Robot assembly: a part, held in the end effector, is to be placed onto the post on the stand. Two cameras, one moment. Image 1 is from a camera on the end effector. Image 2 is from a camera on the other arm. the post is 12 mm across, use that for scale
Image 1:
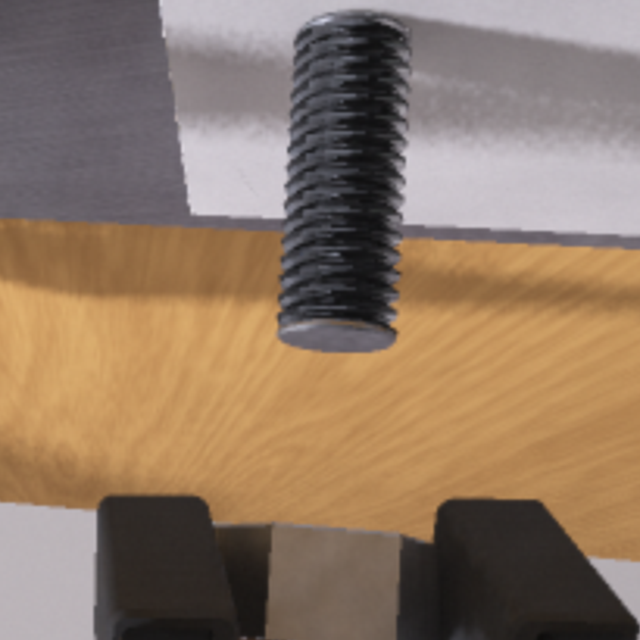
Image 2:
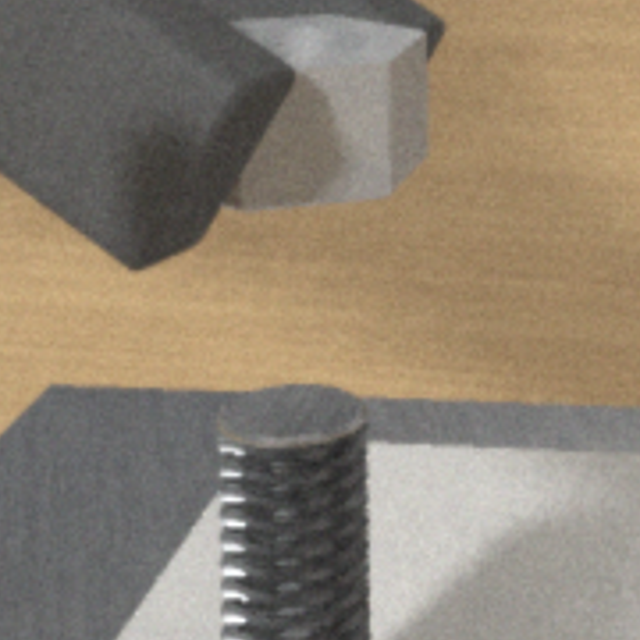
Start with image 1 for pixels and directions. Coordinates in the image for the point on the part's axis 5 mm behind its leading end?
(321, 588)
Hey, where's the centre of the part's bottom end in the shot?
(324, 535)
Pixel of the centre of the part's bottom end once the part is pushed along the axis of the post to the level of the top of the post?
(335, 341)
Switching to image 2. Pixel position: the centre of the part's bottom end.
(288, 172)
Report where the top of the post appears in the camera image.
(292, 409)
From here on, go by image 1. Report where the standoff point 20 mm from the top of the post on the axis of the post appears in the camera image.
(323, 547)
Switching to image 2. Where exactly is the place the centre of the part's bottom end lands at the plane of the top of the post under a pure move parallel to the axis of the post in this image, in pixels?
(292, 409)
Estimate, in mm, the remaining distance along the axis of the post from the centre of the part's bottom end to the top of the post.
18.8 mm
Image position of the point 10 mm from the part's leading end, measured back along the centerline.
(286, 44)
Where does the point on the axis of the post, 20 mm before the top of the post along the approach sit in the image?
(288, 157)
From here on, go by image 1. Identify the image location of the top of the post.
(335, 341)
